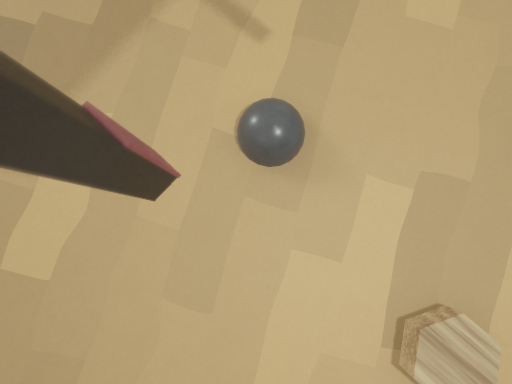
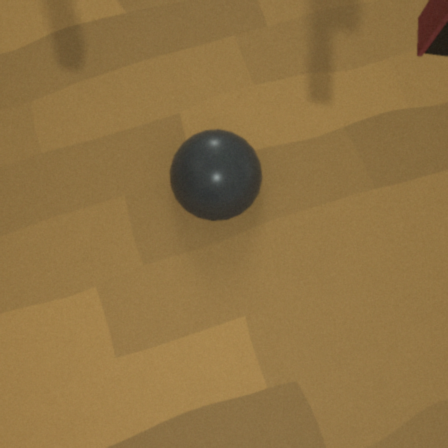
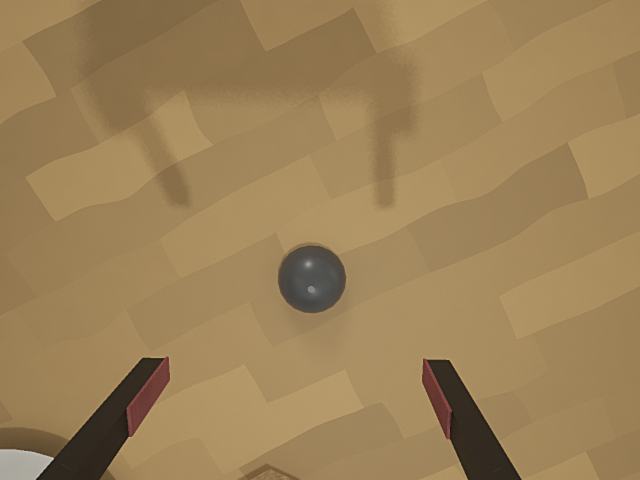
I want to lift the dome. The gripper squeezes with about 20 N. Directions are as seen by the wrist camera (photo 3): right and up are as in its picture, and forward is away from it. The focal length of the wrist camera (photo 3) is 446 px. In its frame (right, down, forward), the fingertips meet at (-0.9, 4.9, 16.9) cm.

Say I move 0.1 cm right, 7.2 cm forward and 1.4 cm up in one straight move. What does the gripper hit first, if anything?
Nothing

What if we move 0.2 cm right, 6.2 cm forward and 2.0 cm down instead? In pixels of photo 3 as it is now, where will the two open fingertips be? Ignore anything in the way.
(213, 372) and (397, 373)

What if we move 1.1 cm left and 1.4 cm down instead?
(140, 404) and (393, 406)

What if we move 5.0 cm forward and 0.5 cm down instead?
(203, 350) and (399, 351)

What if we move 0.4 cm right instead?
(179, 368) and (432, 369)
